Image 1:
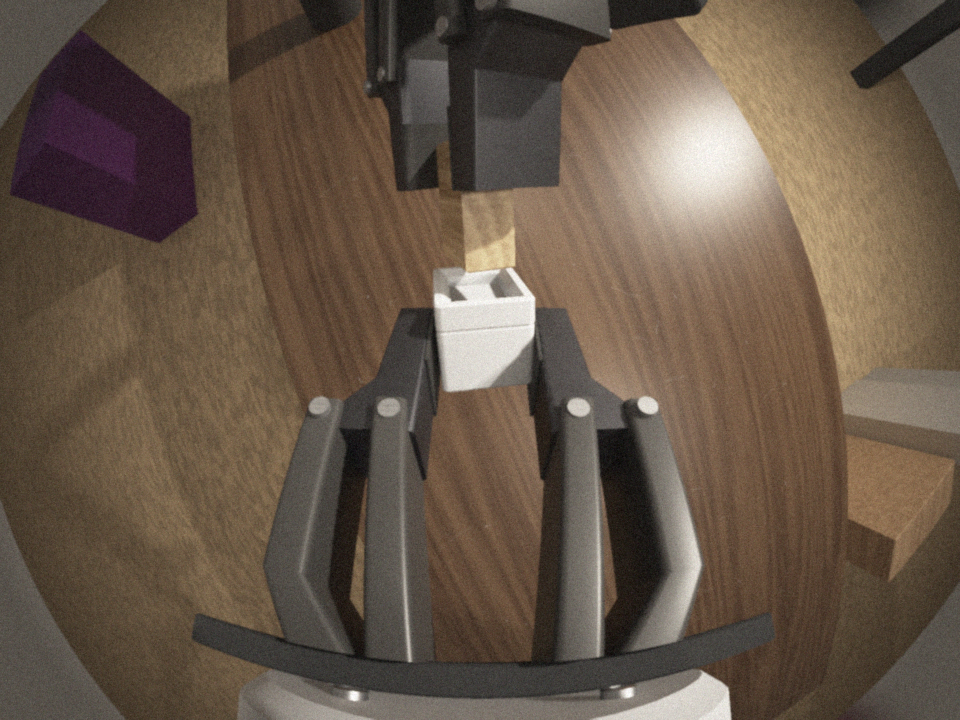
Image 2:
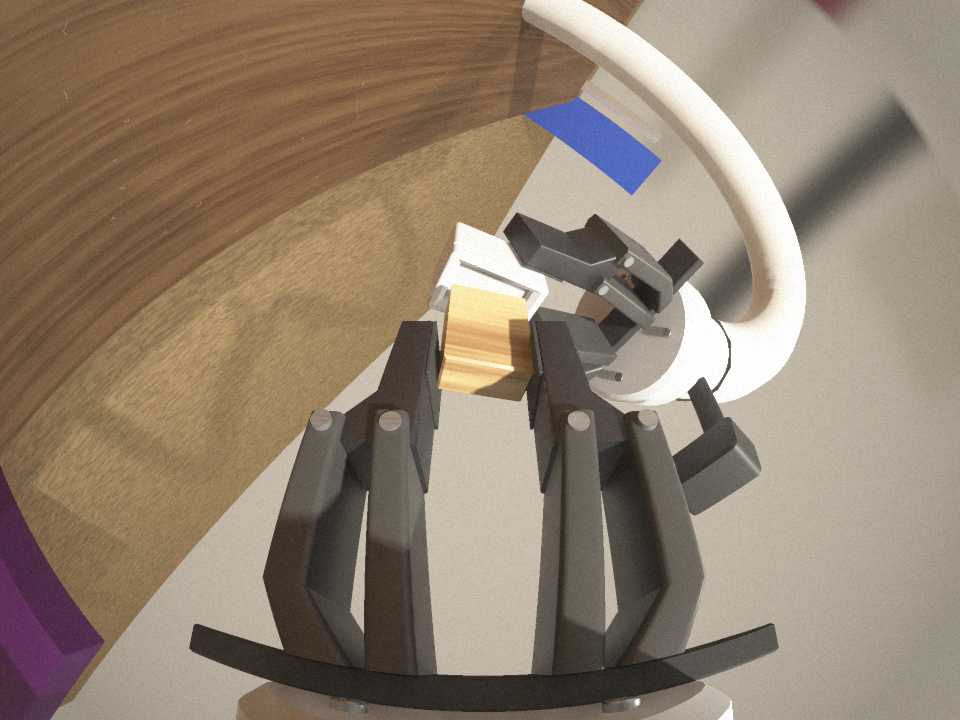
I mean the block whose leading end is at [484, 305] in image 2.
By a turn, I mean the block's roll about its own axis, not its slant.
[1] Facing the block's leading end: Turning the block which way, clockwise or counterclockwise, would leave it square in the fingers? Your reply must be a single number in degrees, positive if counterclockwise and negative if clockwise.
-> -14
